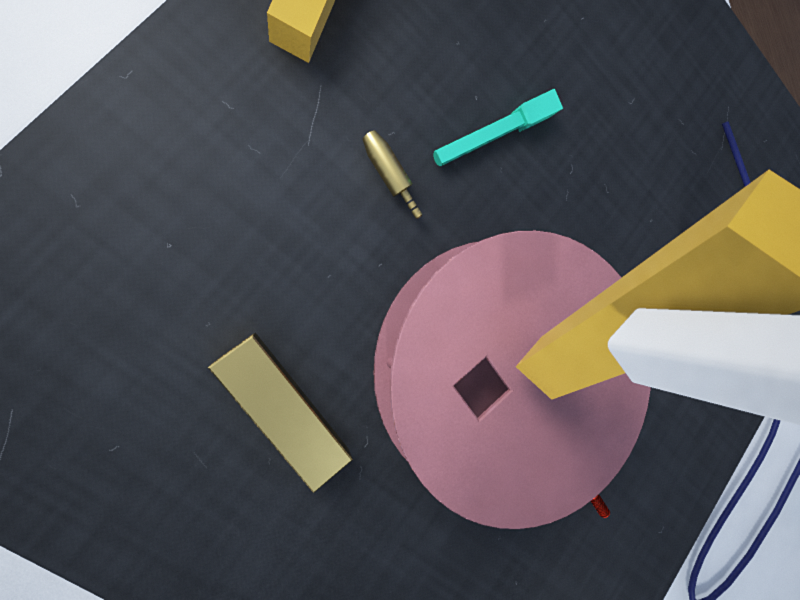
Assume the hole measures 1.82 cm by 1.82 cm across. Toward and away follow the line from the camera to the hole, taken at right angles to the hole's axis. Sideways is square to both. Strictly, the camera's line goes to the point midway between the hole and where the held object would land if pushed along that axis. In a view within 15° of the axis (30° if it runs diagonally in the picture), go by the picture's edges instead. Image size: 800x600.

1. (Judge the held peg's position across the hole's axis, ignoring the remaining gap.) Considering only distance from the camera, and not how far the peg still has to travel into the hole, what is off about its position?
It is too far from the camera
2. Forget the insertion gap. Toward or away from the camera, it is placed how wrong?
Too far away from the camera
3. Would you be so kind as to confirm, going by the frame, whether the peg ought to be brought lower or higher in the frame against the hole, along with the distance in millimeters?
Lower, 16.3 mm
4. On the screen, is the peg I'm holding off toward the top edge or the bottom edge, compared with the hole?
top
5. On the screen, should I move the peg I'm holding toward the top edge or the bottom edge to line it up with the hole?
bottom
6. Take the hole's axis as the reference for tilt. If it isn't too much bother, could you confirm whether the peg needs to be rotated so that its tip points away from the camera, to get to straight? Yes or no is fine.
No
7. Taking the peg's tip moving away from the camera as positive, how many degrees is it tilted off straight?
18°
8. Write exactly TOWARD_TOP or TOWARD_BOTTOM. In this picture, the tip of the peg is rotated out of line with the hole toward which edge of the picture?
TOWARD_BOTTOM
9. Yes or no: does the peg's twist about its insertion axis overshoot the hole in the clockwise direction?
No
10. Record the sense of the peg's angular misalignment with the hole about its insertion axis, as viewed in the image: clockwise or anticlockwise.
anticlockwise
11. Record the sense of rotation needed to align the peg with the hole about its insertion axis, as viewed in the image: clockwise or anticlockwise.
clockwise
